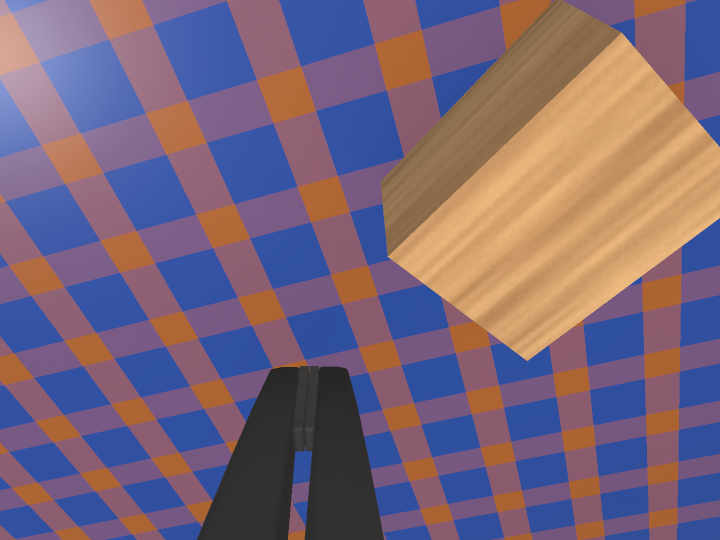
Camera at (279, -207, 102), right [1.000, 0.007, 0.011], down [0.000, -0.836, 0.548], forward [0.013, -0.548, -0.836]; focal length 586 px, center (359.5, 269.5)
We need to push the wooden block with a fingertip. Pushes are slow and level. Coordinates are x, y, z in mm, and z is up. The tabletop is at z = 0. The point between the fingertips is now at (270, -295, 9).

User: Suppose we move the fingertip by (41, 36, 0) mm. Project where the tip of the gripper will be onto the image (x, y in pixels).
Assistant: (527, 229)

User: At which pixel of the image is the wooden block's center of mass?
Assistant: (541, 185)

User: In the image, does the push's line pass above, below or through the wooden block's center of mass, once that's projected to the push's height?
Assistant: Below it

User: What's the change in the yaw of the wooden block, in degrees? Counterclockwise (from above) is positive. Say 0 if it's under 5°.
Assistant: 33

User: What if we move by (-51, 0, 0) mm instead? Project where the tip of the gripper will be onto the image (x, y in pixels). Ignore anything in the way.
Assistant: (73, 375)
